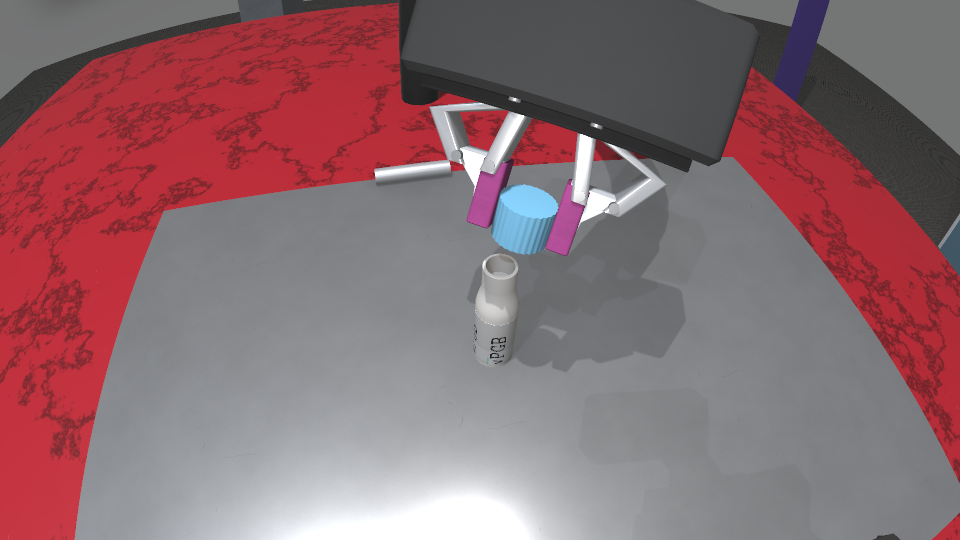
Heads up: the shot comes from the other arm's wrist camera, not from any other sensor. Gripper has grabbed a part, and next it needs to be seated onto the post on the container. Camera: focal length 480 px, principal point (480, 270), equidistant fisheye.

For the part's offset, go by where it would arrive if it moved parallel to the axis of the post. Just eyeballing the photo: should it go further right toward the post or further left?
It should go further left.

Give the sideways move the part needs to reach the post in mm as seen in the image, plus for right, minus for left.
-7.5 mm

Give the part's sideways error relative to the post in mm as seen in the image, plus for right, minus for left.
+7.5 mm

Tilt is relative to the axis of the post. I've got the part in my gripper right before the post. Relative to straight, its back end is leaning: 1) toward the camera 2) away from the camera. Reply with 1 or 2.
2

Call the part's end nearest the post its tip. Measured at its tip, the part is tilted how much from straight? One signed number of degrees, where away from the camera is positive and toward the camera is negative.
-6°

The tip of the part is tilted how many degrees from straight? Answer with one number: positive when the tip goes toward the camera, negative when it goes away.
+6°

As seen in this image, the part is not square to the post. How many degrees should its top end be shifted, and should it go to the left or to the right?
8 degrees, to the left

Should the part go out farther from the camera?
Yes

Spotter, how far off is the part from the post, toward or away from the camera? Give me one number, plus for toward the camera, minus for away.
+14.6 mm

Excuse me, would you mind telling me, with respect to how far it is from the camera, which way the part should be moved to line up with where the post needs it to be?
Farther from the camera
